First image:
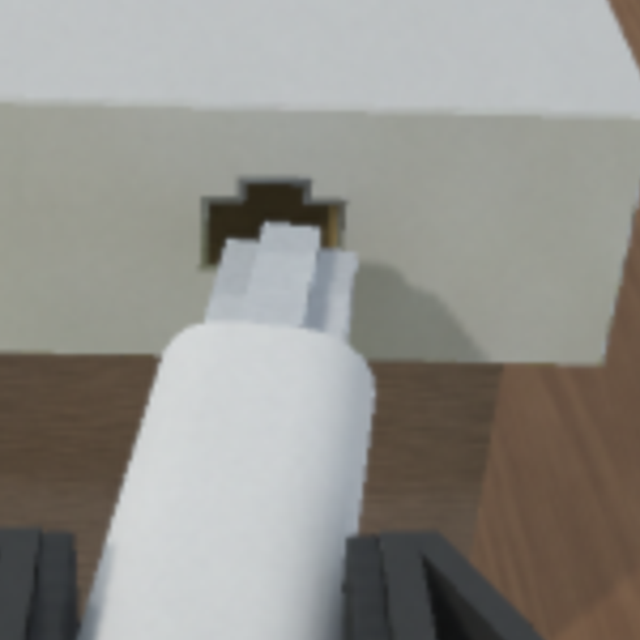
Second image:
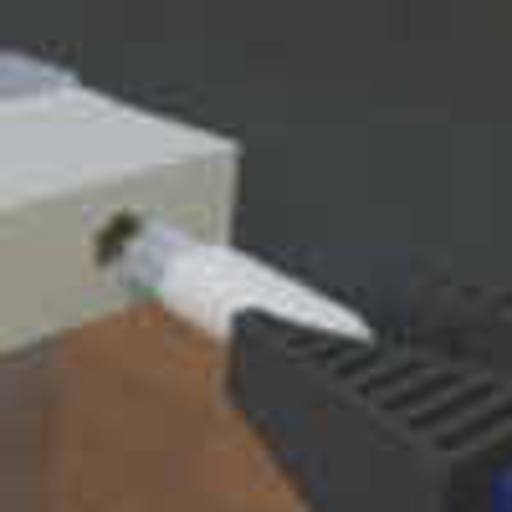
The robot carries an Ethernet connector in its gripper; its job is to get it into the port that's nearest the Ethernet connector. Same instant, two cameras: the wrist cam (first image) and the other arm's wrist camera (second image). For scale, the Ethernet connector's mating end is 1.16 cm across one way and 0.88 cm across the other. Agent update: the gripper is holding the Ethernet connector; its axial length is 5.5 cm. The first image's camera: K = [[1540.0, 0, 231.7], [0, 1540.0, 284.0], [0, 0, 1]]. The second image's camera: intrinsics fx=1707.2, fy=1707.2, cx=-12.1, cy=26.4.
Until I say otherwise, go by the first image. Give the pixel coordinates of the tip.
(290, 273)
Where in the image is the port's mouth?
(272, 235)
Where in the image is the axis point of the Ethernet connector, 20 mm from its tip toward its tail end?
(259, 419)
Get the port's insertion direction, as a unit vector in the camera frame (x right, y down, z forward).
[0.00, -0.59, 0.81]
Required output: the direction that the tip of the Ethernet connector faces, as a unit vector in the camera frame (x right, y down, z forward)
[0.16, -0.59, 0.79]
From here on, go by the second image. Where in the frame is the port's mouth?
(119, 243)
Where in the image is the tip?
(148, 250)
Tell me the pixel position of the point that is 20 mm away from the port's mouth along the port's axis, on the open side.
(196, 275)
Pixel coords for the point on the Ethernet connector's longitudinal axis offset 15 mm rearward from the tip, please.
(197, 278)
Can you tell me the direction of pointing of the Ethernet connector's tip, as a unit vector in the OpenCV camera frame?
[-0.54, -0.24, 0.81]
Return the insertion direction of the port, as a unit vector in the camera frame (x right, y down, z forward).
[-0.66, -0.21, 0.72]
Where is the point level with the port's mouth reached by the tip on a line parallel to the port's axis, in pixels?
(125, 241)
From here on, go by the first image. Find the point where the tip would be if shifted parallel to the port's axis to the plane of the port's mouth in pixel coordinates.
(288, 235)
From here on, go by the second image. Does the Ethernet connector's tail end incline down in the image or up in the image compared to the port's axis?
Down
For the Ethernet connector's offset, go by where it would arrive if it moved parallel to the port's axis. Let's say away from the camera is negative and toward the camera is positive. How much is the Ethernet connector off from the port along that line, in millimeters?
-1.3 mm
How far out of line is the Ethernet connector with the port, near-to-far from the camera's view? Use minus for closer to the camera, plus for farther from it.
+1.3 mm
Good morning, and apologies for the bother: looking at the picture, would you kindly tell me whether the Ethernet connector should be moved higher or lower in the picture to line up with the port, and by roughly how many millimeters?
Lower, by 0.8 mm
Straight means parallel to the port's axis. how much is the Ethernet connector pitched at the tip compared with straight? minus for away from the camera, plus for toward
-8°
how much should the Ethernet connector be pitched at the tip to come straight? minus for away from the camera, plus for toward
+8°
